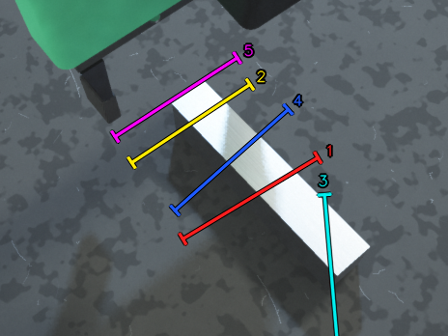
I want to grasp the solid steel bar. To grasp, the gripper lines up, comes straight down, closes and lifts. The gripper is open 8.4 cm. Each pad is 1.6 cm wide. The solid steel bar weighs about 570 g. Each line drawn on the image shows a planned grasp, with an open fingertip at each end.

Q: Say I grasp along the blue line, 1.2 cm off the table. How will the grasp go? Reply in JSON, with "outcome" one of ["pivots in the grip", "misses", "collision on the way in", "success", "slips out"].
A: {"outcome": "success"}
